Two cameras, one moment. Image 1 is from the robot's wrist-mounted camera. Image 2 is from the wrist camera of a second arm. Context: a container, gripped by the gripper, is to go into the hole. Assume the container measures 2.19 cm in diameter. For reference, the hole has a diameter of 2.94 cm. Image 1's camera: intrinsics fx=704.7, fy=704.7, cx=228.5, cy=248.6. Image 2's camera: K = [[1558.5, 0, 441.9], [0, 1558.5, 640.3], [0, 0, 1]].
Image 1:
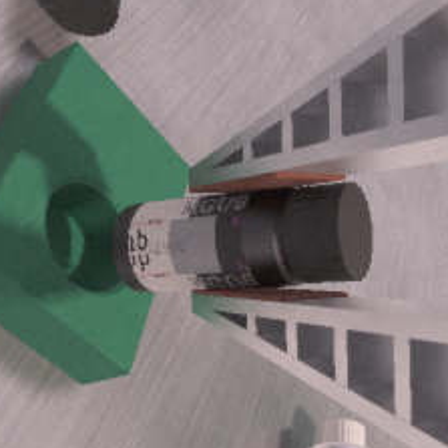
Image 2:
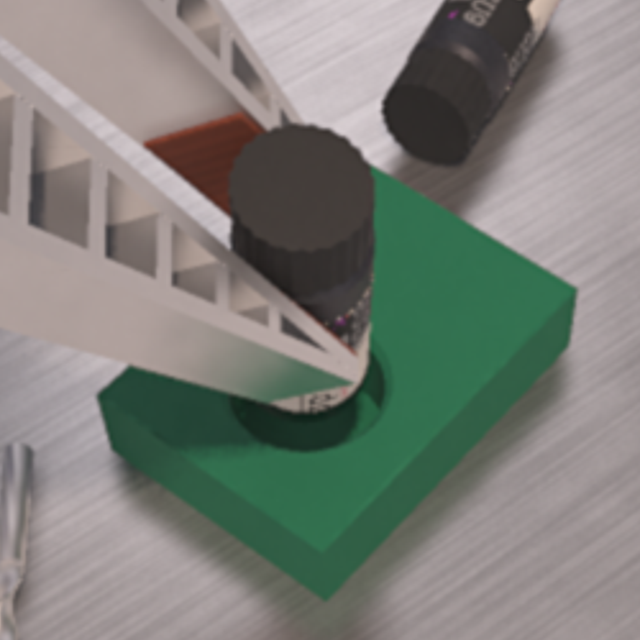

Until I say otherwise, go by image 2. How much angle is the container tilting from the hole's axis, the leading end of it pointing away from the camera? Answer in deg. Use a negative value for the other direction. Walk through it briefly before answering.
If it were straight, the container would be seen about 38° from end-on
It's seen about 26° from end-on
Its rear end leans 38 - 26 = 12° toward the camera, so its leading end points away from the camera
Answer: 12
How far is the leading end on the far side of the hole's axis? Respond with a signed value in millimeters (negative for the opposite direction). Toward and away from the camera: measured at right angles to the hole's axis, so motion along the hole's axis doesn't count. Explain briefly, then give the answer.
Image 2: leading end at (304, 371), hole at (306, 381)
Image 1: leading end at (133, 248), hole at (93, 235)
Let g be the gap along the axis, d the offset away from image 2's camera, and s the offset to the right in image 2
s ≈ -0.2 mm
In image 2 it looks 1.9 mm out along the axis: 0.61 g + 0.79 d = 1.9
In image 1 it looks 6.7 mm across the axis (down is positive): -0.98 d + 0.18 s = 6.7
Solving: g = 12.0 mm, d = -6.9 mm
Answer: -6.9
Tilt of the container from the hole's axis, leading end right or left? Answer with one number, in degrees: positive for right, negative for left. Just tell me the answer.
-2
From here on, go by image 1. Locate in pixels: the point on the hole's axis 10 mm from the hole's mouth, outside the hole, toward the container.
(121, 224)
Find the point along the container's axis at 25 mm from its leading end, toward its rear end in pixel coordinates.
(219, 241)
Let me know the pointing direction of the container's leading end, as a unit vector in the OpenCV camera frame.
[-0.86, 0.06, 0.50]
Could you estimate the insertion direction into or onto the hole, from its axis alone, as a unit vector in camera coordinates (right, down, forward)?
[-0.81, 0.26, 0.53]
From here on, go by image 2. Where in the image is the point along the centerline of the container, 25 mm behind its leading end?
(303, 301)
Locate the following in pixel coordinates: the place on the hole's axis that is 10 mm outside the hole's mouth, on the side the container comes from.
(303, 347)
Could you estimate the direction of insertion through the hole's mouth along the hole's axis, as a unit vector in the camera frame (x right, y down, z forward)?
[-0.02, 0.47, 0.88]
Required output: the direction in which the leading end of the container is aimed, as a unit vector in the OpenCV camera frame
[-0.08, 0.28, 0.96]
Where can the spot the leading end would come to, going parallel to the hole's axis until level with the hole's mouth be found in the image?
(307, 411)
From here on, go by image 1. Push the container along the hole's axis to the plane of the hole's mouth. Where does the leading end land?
(99, 260)
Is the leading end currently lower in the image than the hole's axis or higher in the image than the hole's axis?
Lower
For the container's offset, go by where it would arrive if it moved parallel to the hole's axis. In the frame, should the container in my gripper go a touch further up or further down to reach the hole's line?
up
